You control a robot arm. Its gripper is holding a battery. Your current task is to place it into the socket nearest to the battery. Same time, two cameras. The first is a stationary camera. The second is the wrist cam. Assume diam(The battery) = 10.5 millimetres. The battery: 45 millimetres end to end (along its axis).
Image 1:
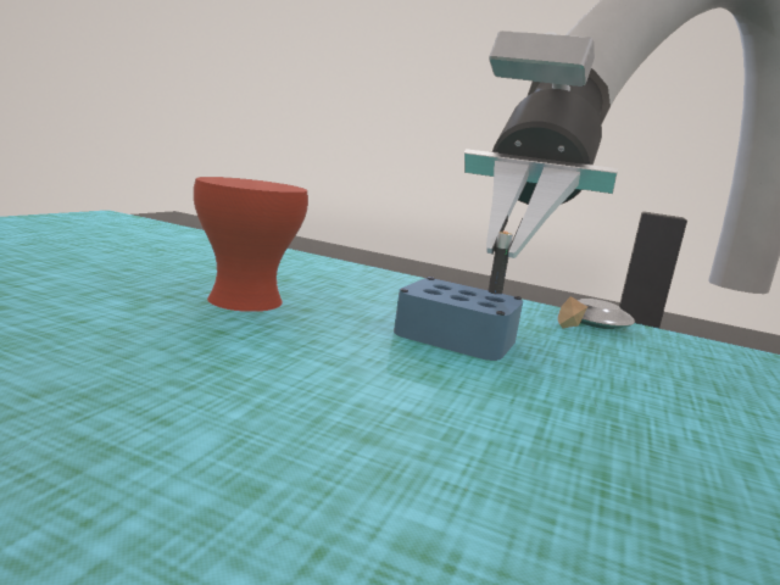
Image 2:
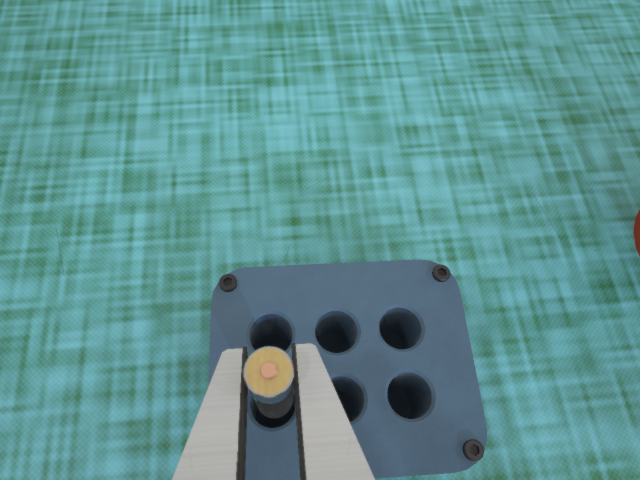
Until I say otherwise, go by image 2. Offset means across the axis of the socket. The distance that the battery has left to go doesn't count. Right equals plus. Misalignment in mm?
0.6 mm
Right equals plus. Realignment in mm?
-0.6 mm
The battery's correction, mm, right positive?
-0.6 mm
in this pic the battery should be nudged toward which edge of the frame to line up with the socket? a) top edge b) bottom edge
b
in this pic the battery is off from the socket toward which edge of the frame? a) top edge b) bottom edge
a
